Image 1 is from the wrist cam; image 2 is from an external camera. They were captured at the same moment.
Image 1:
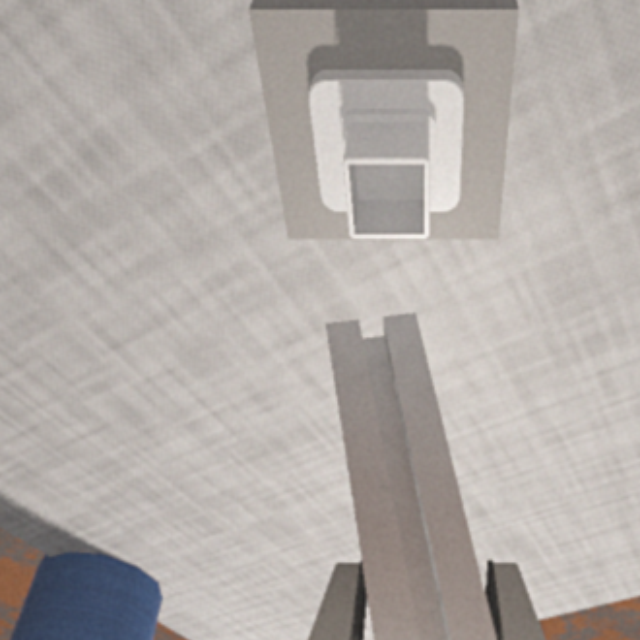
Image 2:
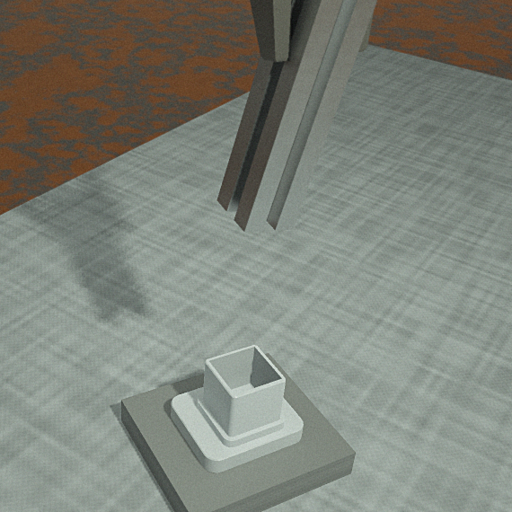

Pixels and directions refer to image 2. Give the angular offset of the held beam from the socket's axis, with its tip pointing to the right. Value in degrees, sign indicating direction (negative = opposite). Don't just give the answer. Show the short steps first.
Tip at (254, 214)
50 mm back along its center line: (299, 81)
If it were straight, that would be at (268, 76)
The difference has a component of 31.8 px to the right
At about 3.19 px/mm, that's 31.8 / 3.19 = 10.0 mm
Its tail end leans asin(10.0 / 50) = 12° that way, so its tip points to the left
=> -12
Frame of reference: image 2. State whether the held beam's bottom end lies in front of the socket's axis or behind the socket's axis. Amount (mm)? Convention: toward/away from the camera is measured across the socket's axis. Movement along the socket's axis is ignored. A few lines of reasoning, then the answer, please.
Image 2: tip at (254, 214), socket at (245, 369)
Image 1: tip at (373, 351), socket at (387, 200)
Let g be the gap along the axis, d the offset away from image 2's camera, and s the offset to the right in image 2
s ≈ -2.3 mm
In image 2 it looks 53.2 mm out along the axis: 0.75 g + 0.66 d = 53.2
In image 1 it looks 31.6 mm out along the axis: 0.49 g - 0.77 d + 0.41 s = 31.6
Solving: g = 69.3 mm, d = 1.8 mm
=> 1.8 mm behind
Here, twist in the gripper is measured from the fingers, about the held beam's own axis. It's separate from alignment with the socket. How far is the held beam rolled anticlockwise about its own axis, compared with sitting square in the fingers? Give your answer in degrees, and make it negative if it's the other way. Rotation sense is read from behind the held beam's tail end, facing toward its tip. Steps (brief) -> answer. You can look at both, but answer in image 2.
Across its tip, its midline runs from (230, 215) to (277, 213)
Square in the fingers, that would run from (230, 216) to (277, 213)
So it's rolled about 0°
=> 0
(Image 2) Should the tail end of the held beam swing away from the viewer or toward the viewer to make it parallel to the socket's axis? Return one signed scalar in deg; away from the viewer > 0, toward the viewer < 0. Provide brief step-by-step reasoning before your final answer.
If it were straight, the held beam would be seen about 60° from end-on
It's seen about 62° from end-on
Its tail end leans 62 - 60 = 2° away from the viewer, so its tip points toward the viewer
=> -2
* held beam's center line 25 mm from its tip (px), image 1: (389, 435)
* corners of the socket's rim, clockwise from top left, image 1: (347, 163), (424, 163), (424, 234), (354, 234)
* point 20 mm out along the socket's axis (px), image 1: (385, 240)
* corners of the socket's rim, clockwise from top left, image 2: (208, 360), (254, 346), (282, 378), (234, 394)
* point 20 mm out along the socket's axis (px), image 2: (249, 329)
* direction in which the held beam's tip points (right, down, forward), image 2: [-0.27, 0.82, 0.51]
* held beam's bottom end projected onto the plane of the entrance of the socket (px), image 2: (239, 366)
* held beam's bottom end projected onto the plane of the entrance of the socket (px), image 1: (383, 192)
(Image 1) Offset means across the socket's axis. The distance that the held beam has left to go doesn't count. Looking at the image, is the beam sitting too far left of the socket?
Yes
